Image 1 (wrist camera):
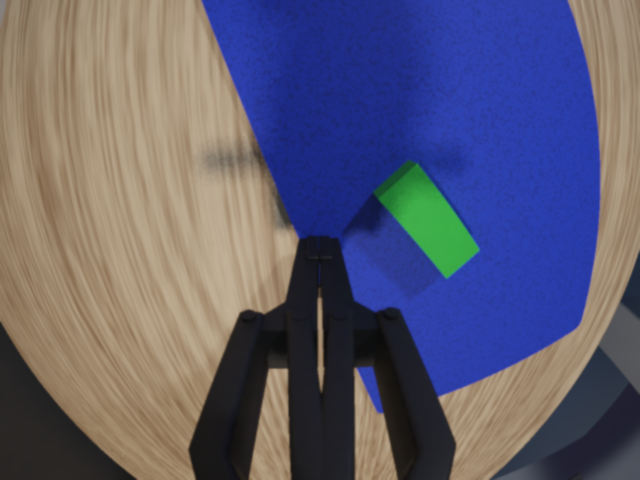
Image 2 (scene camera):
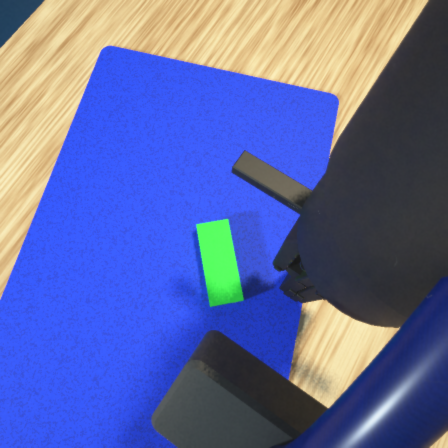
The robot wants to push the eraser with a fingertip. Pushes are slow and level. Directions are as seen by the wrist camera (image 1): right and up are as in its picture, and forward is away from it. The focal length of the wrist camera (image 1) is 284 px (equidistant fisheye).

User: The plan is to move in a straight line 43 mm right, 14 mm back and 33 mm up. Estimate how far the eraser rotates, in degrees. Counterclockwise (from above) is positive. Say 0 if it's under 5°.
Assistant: -41

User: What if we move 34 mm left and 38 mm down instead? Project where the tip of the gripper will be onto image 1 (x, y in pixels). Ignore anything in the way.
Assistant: [251, 330]

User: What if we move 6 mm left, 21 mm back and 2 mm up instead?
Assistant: [304, 251]
